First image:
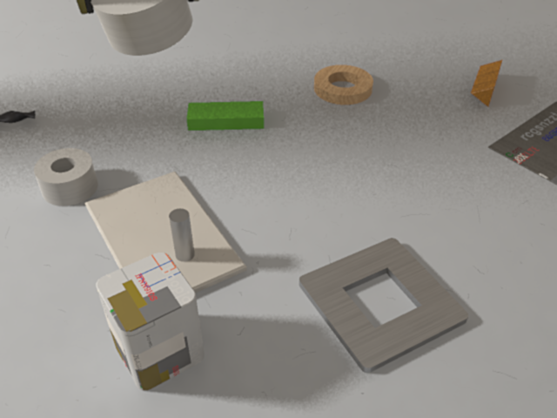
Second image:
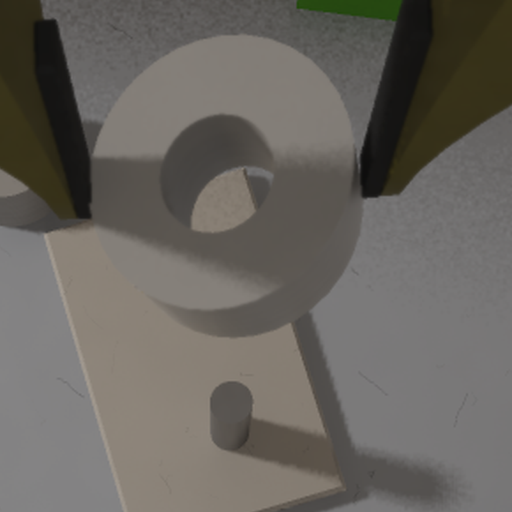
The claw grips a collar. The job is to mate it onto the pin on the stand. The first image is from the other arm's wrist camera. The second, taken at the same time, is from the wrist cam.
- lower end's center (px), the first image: (150, 28)
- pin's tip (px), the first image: (179, 215)
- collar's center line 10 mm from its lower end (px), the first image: (141, 3)
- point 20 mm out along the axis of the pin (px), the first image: (173, 181)
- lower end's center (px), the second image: (241, 218)
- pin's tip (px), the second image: (231, 402)
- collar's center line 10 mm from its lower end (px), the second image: (226, 192)
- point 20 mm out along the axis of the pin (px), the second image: (232, 374)
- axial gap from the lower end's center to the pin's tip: 89.7 mm
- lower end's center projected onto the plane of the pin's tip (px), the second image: (231, 407)
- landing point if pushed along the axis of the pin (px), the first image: (179, 216)
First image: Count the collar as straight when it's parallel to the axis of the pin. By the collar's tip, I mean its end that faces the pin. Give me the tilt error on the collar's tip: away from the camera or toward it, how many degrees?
Away from the camera, 8°
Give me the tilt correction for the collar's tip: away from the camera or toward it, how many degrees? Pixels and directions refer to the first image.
Toward the camera, 8°
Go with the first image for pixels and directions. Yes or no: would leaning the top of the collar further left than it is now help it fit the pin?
no
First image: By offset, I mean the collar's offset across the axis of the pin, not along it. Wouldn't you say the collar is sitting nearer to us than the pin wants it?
Yes
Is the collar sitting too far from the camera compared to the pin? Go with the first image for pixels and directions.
No
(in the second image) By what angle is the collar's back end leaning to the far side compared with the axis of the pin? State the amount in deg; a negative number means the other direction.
-8
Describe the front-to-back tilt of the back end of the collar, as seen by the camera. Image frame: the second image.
Leaning toward the camera
